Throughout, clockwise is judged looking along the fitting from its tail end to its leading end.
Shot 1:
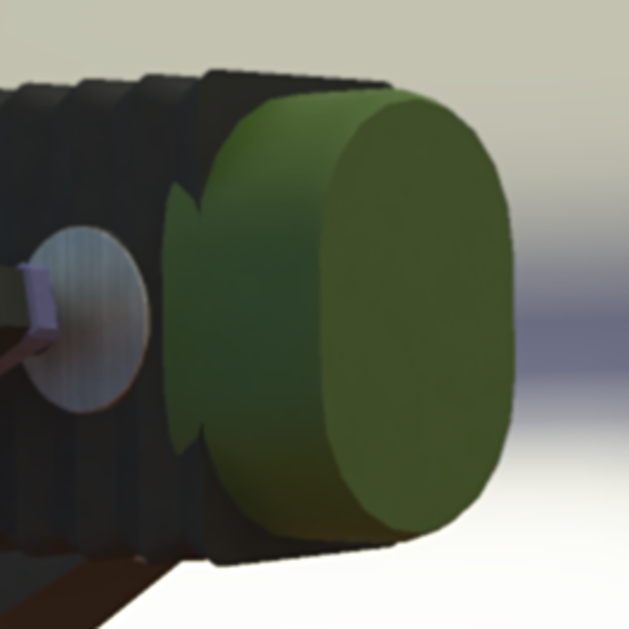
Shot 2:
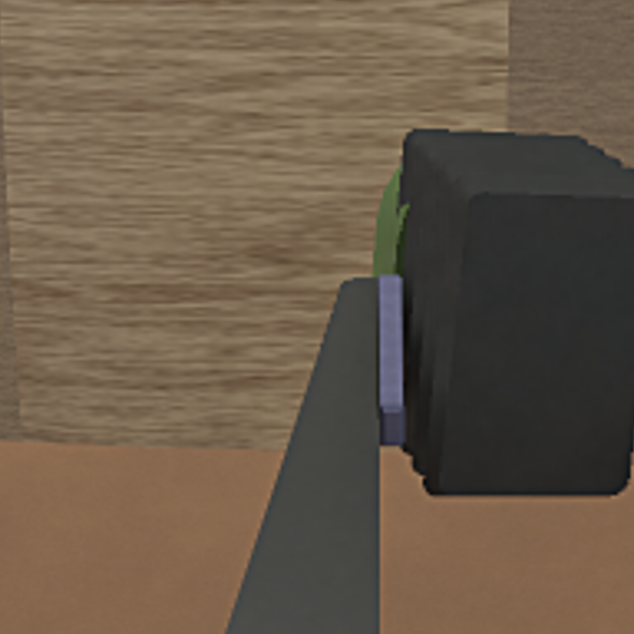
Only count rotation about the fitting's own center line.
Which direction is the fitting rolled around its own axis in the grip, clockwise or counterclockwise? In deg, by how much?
5° clockwise

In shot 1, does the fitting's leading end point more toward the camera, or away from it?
toward

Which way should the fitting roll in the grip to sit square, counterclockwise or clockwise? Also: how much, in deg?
5° counterclockwise
